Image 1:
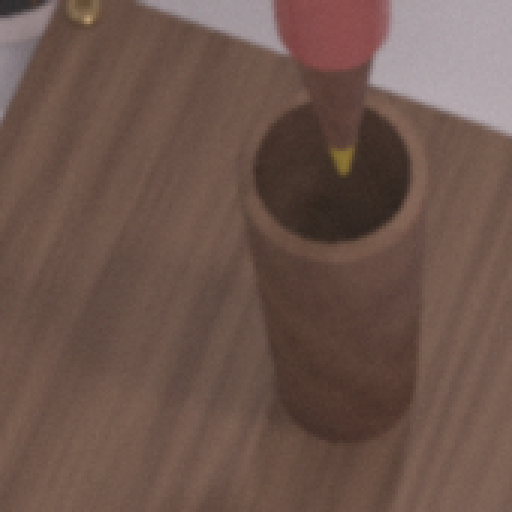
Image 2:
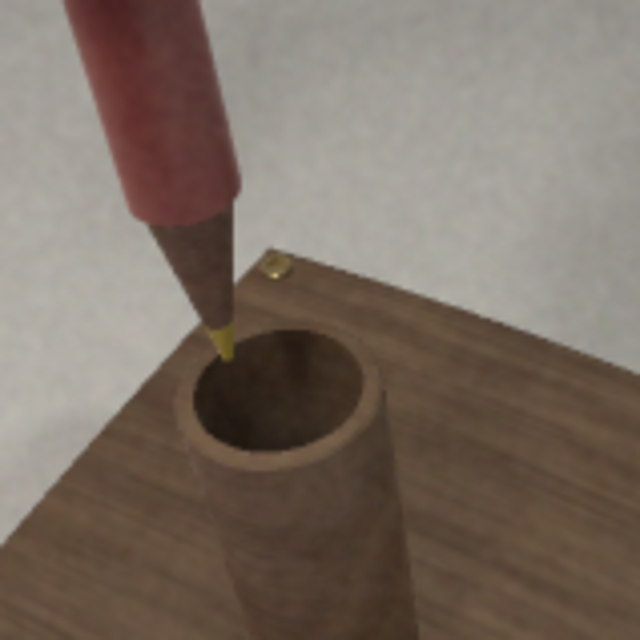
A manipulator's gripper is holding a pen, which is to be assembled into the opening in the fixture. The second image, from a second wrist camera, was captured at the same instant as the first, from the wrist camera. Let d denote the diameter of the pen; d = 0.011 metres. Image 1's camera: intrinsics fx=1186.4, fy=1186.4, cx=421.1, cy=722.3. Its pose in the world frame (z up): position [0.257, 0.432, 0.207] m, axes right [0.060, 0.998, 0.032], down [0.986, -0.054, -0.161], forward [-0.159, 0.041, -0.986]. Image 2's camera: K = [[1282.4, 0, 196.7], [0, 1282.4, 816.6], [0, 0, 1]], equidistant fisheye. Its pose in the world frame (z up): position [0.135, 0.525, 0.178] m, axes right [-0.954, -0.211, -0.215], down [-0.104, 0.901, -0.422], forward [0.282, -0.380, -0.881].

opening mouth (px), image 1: [332, 170]
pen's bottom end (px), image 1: [344, 169]
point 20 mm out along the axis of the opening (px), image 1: [324, 49]
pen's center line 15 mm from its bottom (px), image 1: [337, 75]
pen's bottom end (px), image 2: [227, 357]
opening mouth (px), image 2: [277, 388]
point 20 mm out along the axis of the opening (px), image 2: [242, 249]
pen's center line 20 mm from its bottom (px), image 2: [189, 210]
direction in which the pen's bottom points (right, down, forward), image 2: [0.20, 0.43, 0.88]
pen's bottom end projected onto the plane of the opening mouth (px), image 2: [238, 396]
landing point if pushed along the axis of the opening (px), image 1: [345, 201]
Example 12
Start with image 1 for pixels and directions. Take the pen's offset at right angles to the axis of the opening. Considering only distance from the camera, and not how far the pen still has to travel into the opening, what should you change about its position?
Move it farther from the camera
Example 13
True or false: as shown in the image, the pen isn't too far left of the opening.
True
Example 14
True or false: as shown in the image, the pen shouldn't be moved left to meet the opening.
False
